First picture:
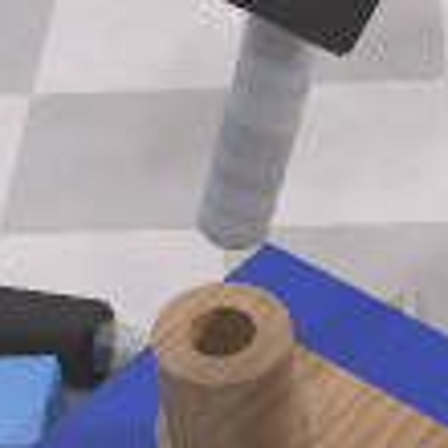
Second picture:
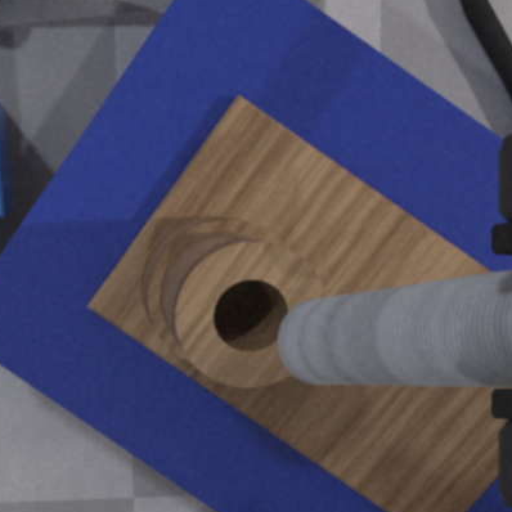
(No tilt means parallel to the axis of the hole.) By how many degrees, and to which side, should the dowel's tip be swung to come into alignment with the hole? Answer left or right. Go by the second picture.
16 degrees, right
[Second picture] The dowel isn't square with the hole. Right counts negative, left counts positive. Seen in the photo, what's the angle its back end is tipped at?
-16°
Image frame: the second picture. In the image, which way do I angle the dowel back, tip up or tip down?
Tip up
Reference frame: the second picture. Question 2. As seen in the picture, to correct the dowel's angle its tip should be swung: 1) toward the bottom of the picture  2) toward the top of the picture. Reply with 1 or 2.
2
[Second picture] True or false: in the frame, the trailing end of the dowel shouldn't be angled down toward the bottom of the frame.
False
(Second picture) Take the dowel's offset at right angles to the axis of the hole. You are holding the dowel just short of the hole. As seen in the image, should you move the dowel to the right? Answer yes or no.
No
